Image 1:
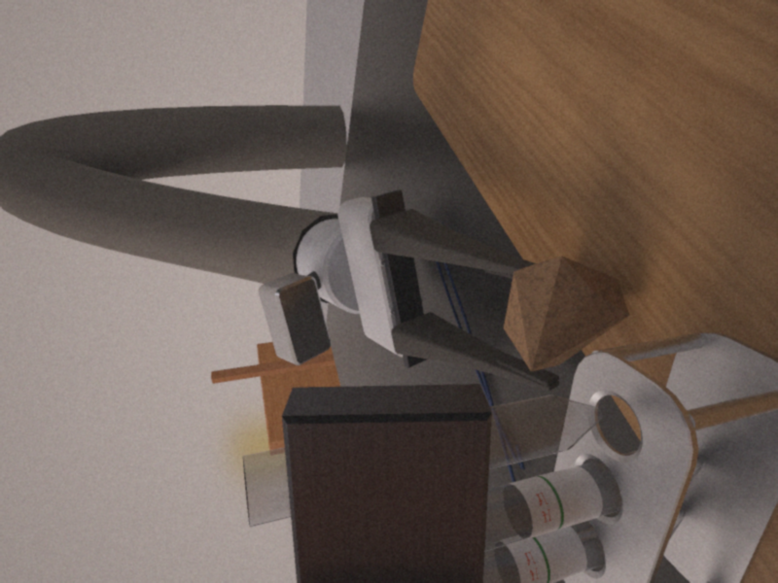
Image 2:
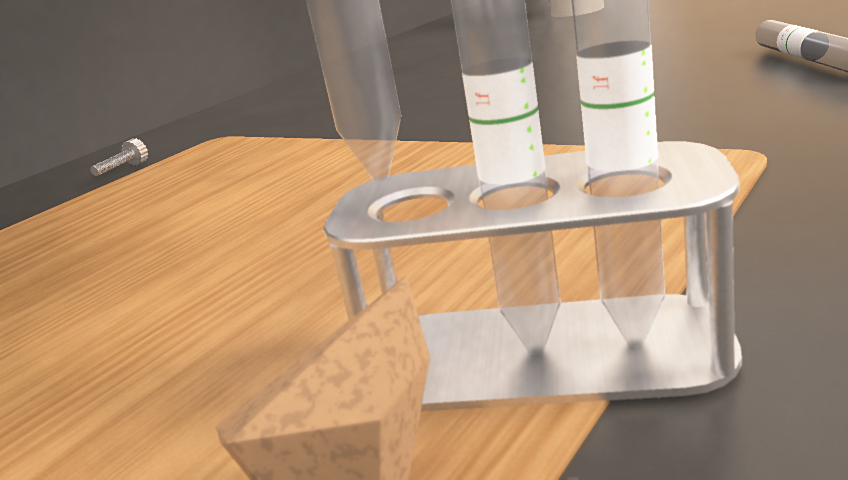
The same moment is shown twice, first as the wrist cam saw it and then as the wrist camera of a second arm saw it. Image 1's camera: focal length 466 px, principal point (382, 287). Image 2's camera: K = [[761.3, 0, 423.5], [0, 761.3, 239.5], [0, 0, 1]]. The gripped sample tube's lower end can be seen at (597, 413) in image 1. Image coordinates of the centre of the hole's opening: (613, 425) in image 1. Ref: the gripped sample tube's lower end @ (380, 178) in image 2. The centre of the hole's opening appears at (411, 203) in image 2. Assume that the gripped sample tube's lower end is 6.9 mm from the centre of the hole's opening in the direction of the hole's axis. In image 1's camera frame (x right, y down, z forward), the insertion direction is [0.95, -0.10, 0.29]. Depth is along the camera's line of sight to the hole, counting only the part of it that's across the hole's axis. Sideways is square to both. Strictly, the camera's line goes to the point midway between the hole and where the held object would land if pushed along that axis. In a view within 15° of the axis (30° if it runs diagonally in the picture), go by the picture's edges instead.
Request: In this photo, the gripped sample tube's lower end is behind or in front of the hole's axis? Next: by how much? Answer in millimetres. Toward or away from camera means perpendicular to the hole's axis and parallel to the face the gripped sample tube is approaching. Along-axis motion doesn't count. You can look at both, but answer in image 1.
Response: 4 mm in front
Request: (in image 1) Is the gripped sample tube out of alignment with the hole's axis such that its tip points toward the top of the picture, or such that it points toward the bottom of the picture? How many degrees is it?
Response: 0°
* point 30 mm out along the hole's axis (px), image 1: (522, 447)
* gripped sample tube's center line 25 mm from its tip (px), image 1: (518, 430)
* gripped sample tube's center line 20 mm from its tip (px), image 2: (362, 91)
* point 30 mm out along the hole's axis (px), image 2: (385, 73)
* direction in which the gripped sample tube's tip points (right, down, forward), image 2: [0.18, 0.90, 0.40]
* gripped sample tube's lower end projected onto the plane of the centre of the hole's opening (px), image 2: (386, 206)
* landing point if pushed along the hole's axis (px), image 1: (617, 409)
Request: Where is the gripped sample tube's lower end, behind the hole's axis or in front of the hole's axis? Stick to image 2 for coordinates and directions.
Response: behind
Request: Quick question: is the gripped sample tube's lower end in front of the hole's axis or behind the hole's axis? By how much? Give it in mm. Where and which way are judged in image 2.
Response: 1 mm behind
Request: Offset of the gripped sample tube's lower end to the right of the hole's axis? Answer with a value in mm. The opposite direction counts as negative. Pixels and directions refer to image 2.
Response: -6
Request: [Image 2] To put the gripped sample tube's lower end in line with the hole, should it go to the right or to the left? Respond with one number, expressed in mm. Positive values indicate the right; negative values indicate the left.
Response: 6
